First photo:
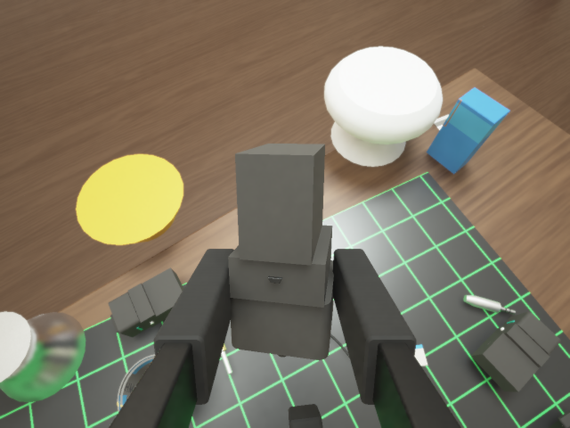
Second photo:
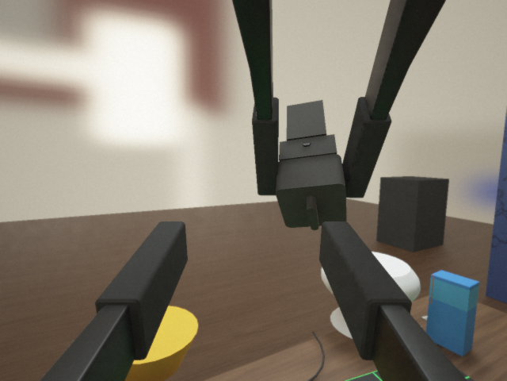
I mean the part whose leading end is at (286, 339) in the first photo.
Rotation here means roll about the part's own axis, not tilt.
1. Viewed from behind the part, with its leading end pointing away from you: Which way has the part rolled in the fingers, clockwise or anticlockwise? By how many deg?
clockwise, 11°
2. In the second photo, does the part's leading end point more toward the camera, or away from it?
toward
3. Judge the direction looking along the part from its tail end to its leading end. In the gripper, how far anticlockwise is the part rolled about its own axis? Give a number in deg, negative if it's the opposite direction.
-11
